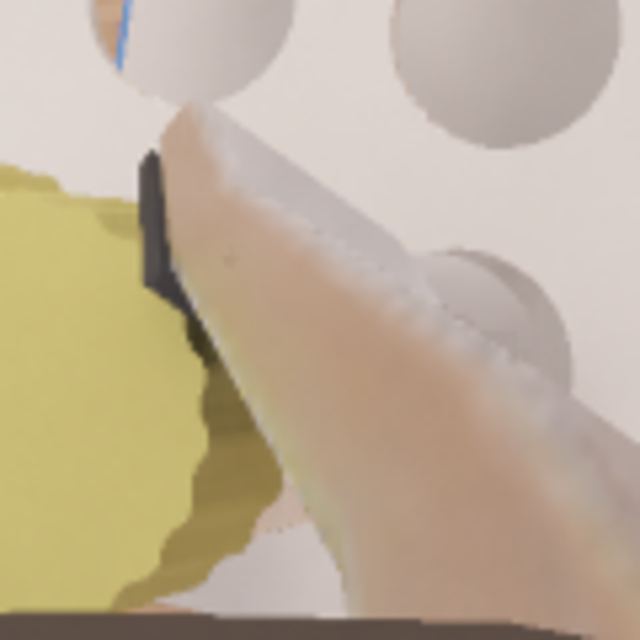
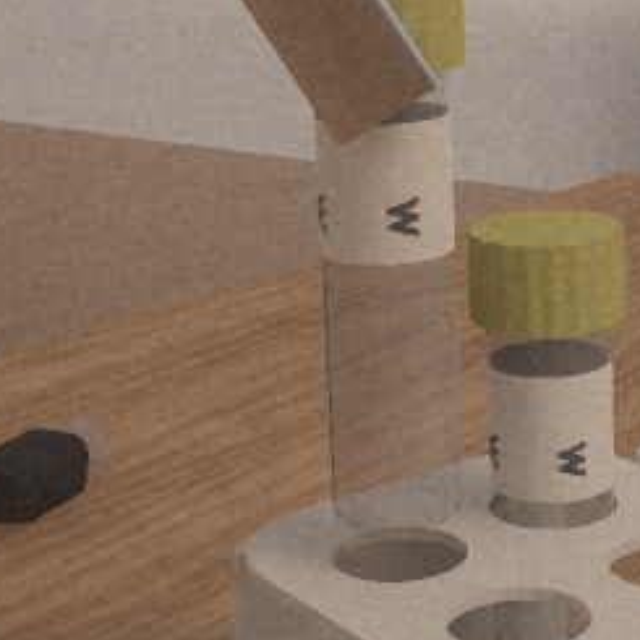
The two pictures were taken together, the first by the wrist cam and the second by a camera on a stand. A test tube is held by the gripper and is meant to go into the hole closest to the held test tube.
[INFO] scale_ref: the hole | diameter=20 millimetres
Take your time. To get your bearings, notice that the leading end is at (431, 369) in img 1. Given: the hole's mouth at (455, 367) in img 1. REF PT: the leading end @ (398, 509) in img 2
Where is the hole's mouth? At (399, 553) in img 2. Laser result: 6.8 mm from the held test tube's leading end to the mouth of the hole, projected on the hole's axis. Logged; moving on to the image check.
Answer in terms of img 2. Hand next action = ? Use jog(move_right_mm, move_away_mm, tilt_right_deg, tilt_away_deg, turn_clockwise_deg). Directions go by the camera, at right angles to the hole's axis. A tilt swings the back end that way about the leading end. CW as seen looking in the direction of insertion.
jog(-0.1, -0.1, 0, 0, 0)
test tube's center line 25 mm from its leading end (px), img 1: (332, 379)
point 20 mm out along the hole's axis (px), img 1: (383, 374)
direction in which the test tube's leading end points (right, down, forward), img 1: [0.40, 0.06, 0.91]
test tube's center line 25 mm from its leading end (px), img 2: (391, 345)
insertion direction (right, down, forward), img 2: [0.03, 0.98, 0.18]
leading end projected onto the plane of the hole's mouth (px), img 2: (400, 553)
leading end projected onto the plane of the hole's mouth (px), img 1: (454, 367)
